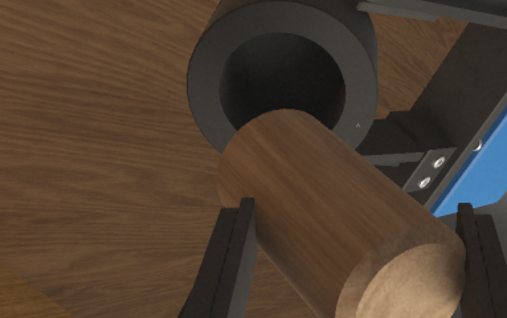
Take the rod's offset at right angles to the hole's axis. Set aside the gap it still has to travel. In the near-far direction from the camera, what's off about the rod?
It's too far from the camera.
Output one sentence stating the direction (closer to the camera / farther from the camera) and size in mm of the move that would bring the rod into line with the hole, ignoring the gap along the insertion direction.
Move it 5 mm closer to the camera.
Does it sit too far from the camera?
Yes.
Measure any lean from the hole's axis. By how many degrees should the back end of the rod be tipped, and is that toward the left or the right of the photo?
31°, toward the left.
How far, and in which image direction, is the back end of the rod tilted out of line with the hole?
31° to the right
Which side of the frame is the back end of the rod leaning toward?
Right
